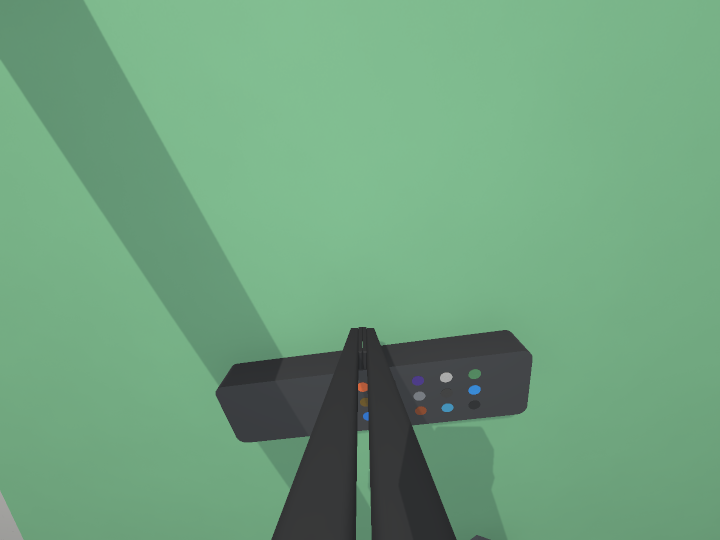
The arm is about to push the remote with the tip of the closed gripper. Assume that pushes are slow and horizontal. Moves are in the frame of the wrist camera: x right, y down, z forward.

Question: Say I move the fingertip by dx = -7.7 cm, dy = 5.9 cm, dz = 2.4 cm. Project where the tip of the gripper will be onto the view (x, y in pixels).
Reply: [242, 416]

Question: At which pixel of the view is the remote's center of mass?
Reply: [371, 388]

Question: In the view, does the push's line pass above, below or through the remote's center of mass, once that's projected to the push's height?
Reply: Above it

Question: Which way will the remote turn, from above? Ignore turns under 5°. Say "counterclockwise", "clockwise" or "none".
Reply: counterclockwise
